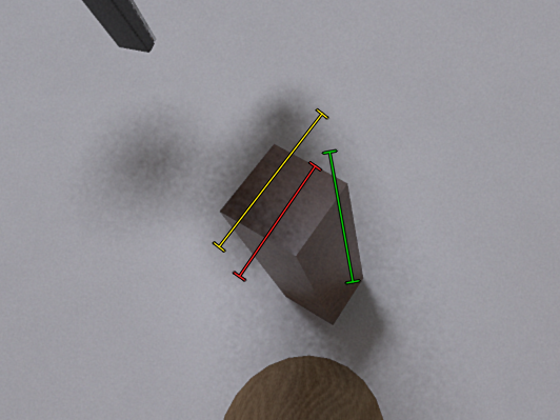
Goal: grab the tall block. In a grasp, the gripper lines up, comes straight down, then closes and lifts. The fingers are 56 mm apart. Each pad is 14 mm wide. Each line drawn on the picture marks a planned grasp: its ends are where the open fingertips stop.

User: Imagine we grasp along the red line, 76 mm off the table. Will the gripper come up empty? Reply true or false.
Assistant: false
